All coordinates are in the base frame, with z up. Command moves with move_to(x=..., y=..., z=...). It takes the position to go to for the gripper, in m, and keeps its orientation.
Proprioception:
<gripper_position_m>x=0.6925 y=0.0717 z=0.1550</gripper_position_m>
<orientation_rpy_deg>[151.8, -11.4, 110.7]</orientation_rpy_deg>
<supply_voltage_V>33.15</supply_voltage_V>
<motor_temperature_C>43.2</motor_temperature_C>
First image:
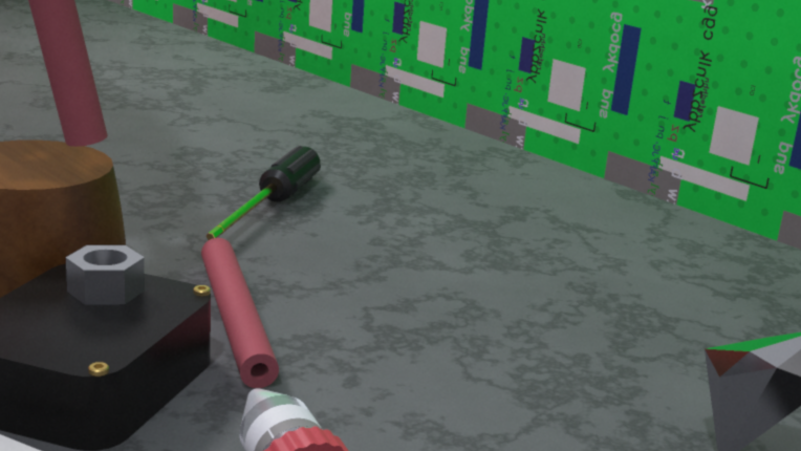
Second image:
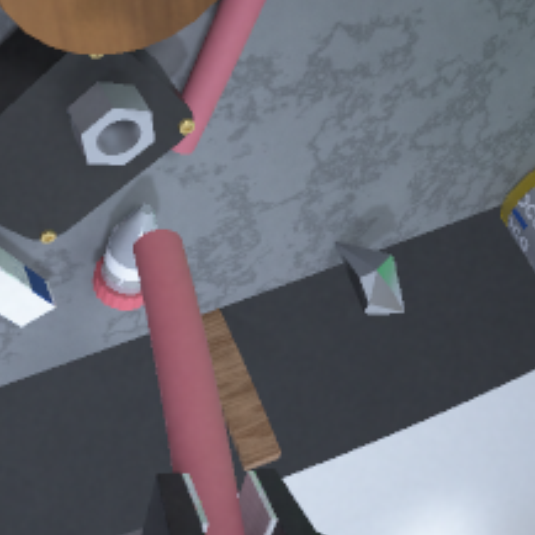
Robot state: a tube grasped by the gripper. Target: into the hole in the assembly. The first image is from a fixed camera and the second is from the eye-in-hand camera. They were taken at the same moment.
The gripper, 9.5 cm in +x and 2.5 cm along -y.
move_to(x=0.7875, y=0.0467, z=0.1550)
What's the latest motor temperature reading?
43.2 C
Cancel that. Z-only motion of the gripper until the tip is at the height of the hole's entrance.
move_to(x=0.6925, y=0.0717, z=0.1117)
